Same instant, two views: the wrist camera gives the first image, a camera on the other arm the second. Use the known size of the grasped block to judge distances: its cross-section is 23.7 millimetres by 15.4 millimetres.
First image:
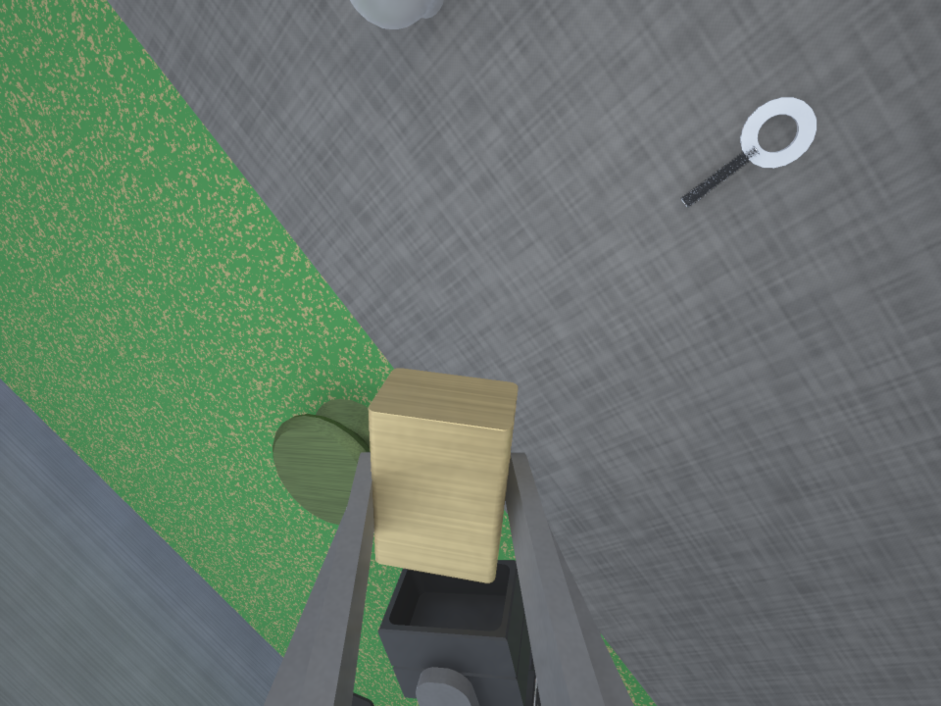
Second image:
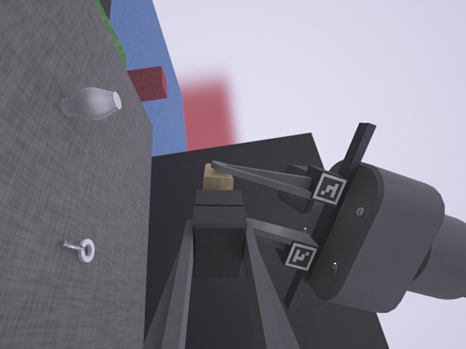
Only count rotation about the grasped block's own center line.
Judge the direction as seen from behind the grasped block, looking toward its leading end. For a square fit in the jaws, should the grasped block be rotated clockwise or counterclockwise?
Counterclockwise
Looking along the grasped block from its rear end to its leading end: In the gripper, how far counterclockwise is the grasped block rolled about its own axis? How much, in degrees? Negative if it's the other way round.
-13
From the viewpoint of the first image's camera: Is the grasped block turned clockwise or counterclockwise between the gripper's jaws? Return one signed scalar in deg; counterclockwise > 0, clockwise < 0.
-13
